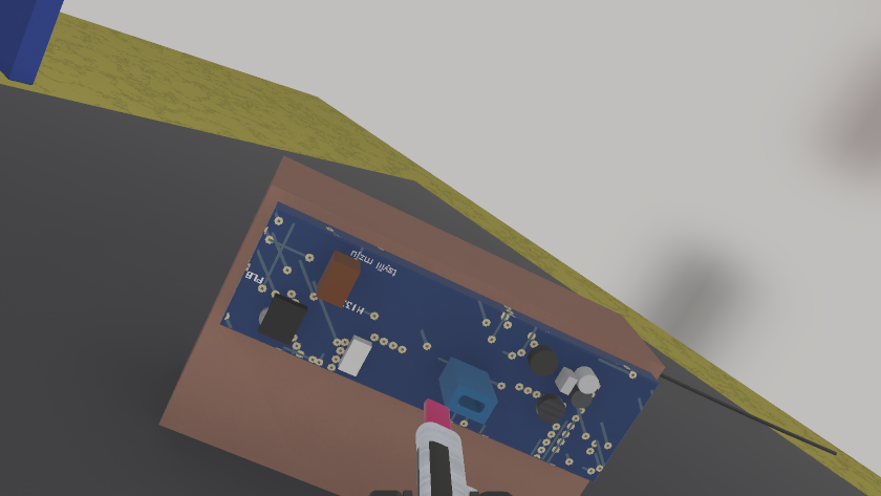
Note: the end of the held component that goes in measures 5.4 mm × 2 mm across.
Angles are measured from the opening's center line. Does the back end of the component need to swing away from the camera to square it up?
Yes

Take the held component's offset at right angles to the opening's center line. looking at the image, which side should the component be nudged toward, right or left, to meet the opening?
right

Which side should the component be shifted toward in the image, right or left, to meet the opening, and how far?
Right, 7 mm

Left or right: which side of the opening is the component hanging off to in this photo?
left

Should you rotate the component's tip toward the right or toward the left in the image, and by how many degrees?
Toward the left, 4°

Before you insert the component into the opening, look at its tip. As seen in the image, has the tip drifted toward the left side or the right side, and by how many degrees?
The right side, 4 degrees

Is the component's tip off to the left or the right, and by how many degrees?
The right, 4°

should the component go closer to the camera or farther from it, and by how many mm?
farther from the camera, 9 mm

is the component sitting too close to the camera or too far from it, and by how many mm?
too close to the camera, 9 mm
